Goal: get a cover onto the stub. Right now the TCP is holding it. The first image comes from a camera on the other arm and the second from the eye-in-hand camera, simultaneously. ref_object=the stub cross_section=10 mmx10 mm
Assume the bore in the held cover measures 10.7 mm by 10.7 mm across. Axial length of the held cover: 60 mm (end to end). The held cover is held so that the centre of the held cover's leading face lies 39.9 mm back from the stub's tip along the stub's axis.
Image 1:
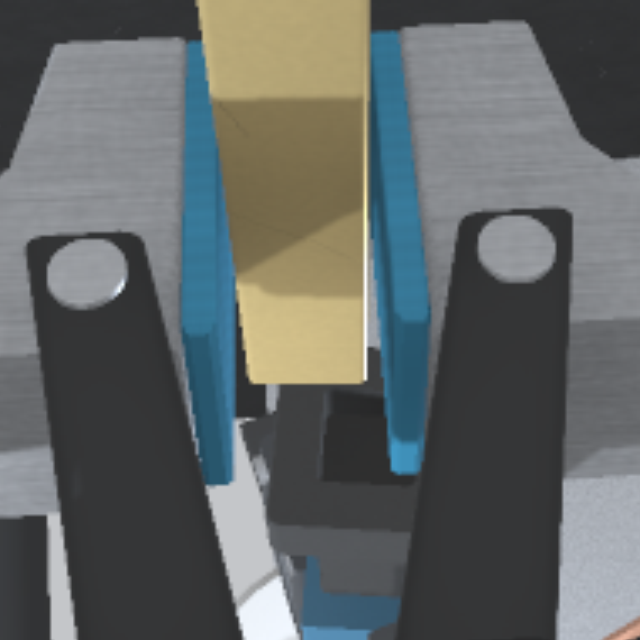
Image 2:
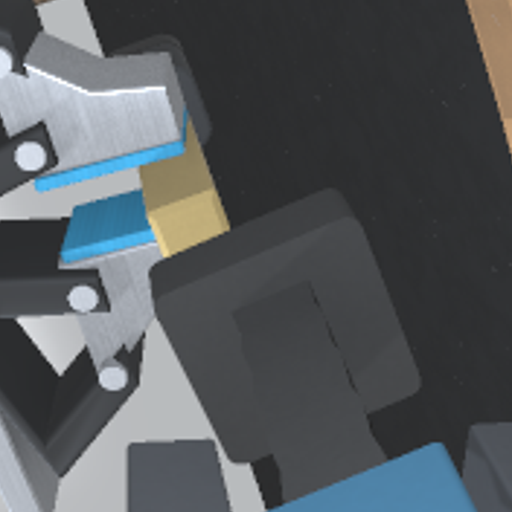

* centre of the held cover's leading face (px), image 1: [369, 435]
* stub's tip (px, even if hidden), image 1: [309, 333]
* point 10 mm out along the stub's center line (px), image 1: [312, 382]
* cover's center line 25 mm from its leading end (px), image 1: [369, 517]
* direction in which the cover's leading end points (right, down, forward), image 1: [0.01, -0.64, -0.77]
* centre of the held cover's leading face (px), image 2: [278, 310]
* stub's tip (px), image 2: [193, 234]
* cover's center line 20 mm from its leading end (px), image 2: [314, 407]
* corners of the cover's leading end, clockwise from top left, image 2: [143, 266], [337, 182], [404, 351], [224, 427]
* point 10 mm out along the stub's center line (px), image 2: [201, 263]
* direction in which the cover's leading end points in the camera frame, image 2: [-0.07, -0.48, 0.88]
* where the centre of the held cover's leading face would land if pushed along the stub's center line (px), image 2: [228, 182]
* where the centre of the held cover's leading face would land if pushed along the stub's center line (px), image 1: [371, 260]
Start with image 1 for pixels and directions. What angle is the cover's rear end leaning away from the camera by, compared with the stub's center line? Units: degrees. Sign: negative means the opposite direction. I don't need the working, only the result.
0
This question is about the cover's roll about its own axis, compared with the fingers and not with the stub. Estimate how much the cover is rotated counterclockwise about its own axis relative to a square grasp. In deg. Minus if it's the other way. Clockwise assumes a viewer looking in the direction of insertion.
24
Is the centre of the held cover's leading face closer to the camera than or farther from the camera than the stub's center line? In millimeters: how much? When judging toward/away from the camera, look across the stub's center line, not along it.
6.8 mm farther
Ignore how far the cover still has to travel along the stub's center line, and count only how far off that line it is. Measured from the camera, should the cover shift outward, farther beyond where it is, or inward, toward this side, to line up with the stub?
Inward
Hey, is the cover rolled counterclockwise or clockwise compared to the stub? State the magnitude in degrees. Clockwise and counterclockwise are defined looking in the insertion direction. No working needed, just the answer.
4 deg counterclockwise
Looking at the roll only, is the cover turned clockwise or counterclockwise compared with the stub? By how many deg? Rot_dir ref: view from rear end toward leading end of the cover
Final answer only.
4 deg counterclockwise
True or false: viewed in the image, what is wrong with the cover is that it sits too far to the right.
True
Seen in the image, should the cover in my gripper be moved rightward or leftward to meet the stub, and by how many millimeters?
Leftward, 5.6 mm
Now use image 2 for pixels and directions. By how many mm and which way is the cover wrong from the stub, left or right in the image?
6.7 mm right
